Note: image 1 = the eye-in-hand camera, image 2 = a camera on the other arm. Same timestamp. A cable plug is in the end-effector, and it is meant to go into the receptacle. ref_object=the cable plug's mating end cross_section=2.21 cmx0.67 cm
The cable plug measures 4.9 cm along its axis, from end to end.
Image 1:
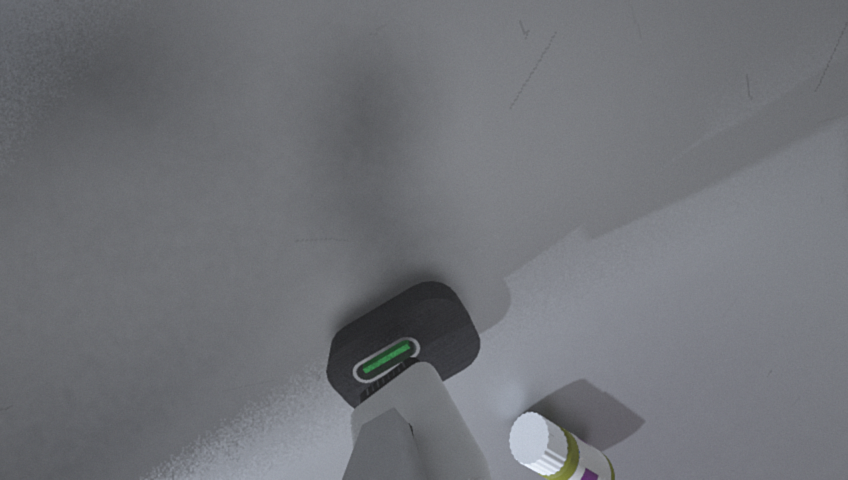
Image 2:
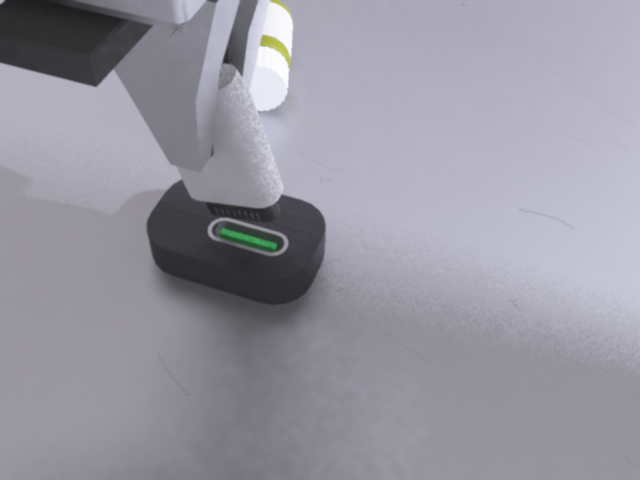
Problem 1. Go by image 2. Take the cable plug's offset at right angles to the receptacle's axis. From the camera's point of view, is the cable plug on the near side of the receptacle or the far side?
The far side.
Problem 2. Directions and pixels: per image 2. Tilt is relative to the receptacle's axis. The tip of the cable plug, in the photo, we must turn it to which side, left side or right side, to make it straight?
left
